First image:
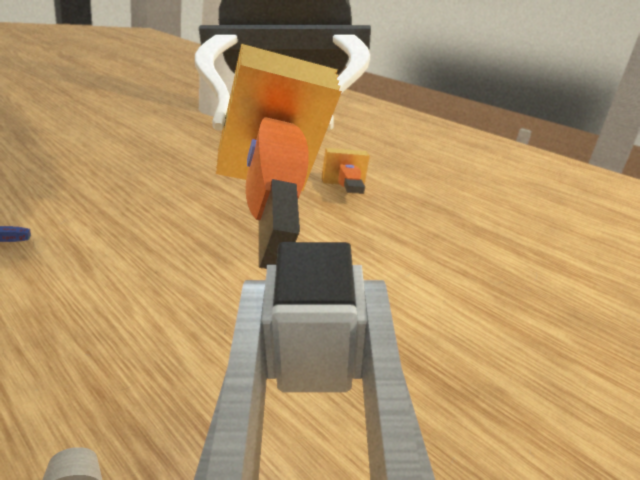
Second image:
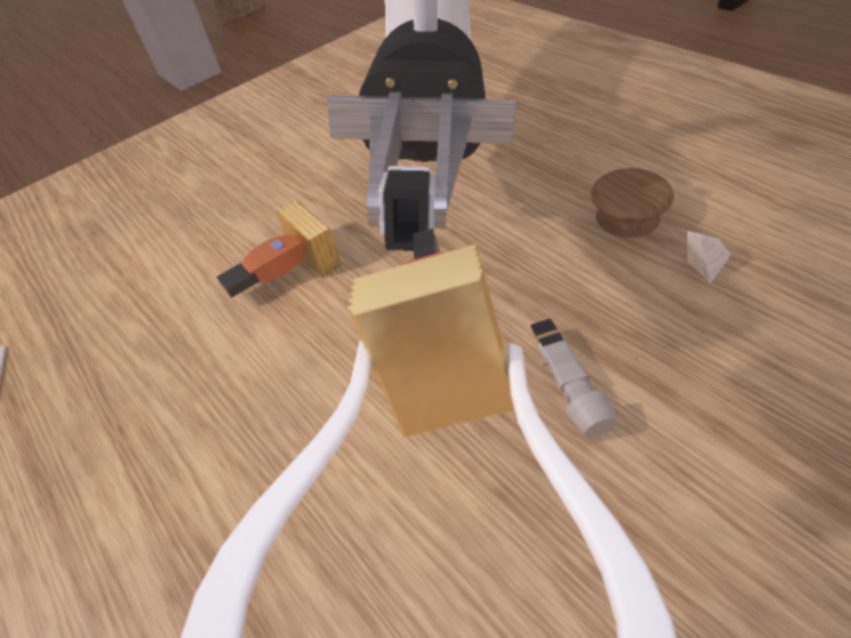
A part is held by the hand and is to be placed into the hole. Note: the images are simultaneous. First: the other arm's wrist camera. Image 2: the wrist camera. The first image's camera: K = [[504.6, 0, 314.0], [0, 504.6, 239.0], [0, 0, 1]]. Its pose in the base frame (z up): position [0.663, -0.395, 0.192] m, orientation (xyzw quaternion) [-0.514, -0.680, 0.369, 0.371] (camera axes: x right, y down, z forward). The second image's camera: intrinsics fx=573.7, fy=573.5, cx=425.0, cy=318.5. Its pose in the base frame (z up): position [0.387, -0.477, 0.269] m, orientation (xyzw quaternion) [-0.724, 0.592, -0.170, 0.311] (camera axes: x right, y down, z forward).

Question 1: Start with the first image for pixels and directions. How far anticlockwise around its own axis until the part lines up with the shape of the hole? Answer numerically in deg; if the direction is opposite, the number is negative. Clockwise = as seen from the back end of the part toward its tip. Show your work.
Across its tip, its midline runs from (266, 249) to (291, 253)
Matched to the hole, that would run from (265, 252) to (291, 250)
So it's rolled about 18° anticlockwise
So: -18

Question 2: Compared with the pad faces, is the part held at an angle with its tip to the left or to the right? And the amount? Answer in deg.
4° right

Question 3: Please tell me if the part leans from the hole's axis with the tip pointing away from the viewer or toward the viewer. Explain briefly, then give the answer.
Tip at (278, 251)
50 mm back along its center line: (275, 147)
If it were straight, that would be at (286, 161)
The difference has a component of 14.4 px toward the viewer
At about 2.47 px/mm, that's 14.4 / 2.47 = 5.8 mm
Its back end leans asin(5.8 / 50) = 7° that way, so its tip points away from the viewer
So: Away

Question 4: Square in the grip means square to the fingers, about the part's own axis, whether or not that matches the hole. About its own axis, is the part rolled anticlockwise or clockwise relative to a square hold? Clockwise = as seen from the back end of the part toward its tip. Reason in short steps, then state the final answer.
Across its tip, its midline runs from (266, 249) to (291, 253)
Square in the fingers, that would run from (265, 252) to (291, 250)
So it's rolled about 18° anticlockwise
So: Anticlockwise

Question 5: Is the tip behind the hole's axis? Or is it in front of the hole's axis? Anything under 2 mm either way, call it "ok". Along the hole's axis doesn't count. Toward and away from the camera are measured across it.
Behind

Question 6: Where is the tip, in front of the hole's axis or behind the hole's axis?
Behind
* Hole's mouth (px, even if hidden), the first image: (314, 283)
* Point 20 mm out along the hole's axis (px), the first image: (314, 234)
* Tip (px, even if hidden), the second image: (429, 250)
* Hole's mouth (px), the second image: (405, 221)
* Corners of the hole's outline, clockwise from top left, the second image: (392, 198), (418, 199), (418, 243), (393, 242)
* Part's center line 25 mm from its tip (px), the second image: (432, 280)
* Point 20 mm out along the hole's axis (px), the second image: (401, 247)
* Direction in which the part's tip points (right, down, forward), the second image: [-0.03, -0.51, 0.86]
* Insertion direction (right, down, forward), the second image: [0.04, -0.61, 0.79]
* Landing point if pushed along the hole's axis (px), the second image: (431, 229)
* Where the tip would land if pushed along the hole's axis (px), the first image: (275, 292)
